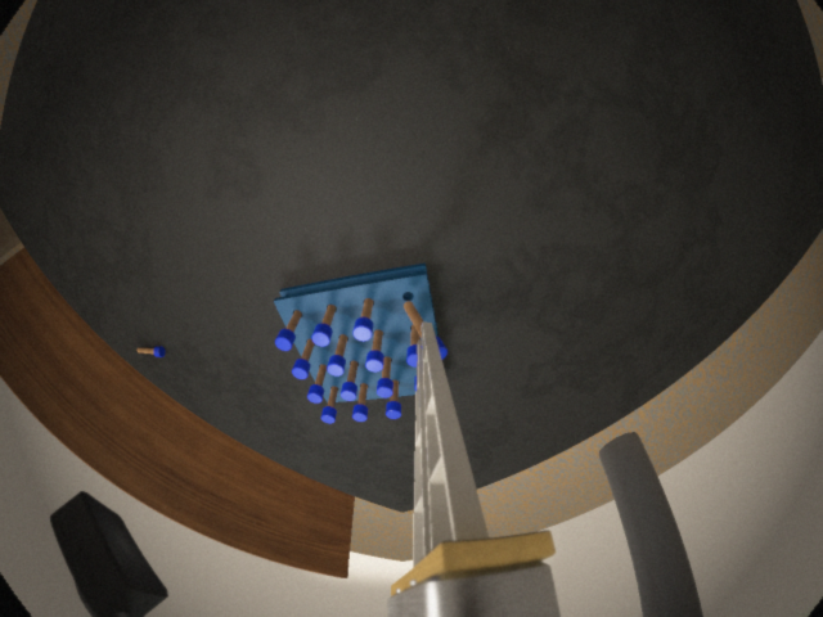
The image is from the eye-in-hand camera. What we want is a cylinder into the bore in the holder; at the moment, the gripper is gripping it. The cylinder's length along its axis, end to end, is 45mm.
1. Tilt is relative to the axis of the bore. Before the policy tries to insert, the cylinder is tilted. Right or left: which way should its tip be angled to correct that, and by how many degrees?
Right, 21 degrees
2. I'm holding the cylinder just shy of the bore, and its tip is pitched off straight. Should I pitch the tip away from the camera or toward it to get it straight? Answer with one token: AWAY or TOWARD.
AWAY
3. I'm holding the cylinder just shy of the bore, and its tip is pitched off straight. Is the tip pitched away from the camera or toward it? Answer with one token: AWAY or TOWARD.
TOWARD
